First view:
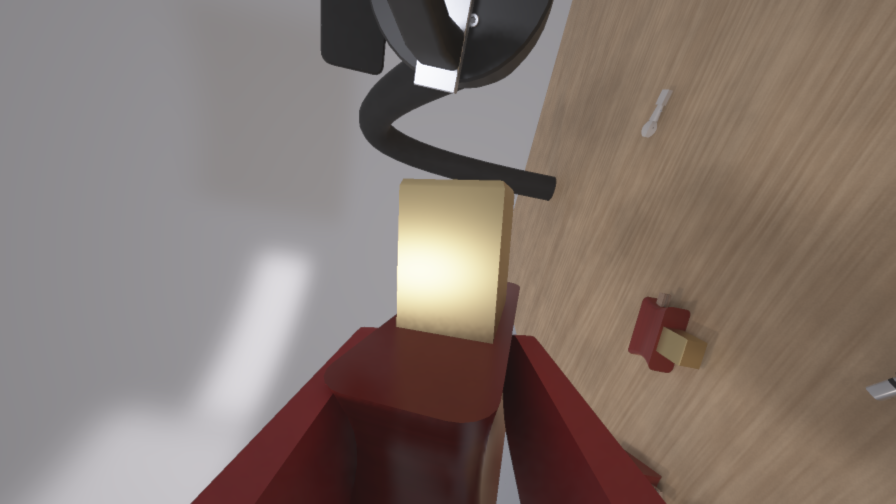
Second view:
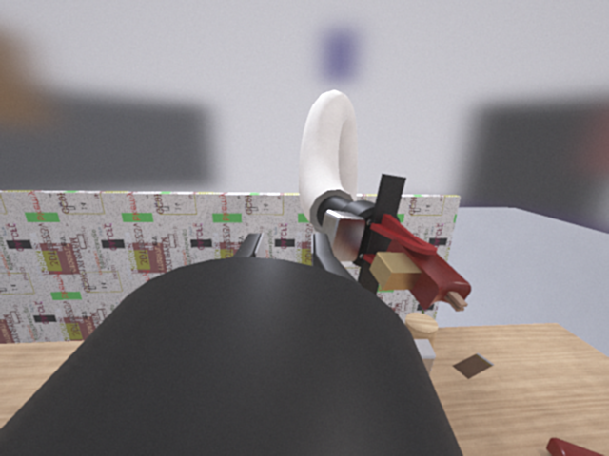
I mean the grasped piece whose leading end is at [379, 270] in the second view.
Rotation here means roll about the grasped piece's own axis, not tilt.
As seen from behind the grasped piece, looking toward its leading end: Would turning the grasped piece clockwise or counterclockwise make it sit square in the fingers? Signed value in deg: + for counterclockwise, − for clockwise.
-15

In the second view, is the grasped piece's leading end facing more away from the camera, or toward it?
toward

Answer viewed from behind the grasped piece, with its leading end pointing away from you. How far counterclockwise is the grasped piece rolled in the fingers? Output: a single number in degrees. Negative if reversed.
15
